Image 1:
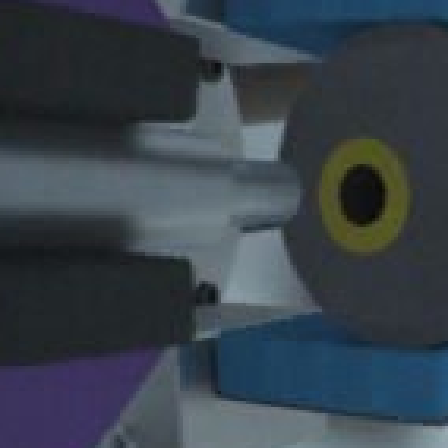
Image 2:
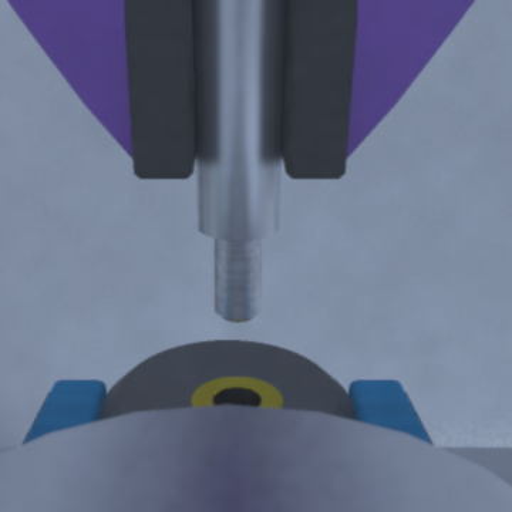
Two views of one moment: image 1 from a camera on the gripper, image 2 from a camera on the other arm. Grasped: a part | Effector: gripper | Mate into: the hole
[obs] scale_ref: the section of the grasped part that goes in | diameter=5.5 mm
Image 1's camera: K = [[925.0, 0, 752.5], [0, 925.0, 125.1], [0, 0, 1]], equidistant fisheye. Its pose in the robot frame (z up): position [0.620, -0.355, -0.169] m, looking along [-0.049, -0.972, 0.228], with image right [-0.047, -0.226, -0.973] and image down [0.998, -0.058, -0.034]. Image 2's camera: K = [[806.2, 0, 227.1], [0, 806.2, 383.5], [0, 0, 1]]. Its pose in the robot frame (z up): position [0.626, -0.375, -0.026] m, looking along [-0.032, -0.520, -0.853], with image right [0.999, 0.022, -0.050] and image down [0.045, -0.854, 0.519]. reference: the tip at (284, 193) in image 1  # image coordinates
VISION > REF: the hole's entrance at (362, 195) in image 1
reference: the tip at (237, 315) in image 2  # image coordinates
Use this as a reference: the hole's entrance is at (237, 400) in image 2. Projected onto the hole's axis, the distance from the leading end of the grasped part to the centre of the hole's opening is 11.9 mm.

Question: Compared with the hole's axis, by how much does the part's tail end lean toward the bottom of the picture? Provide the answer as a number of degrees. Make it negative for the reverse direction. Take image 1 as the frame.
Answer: 0
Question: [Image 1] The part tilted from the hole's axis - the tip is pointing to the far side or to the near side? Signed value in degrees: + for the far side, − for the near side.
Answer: 0
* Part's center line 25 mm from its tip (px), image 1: (55, 184)
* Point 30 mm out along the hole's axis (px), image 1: (128, 187)
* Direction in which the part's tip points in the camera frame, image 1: [0.23, 0.08, 0.97]
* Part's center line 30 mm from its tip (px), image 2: (239, 41)
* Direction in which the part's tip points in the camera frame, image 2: [0.00, 0.85, 0.52]
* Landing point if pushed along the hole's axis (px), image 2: (237, 400)
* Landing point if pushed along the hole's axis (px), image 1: (362, 195)
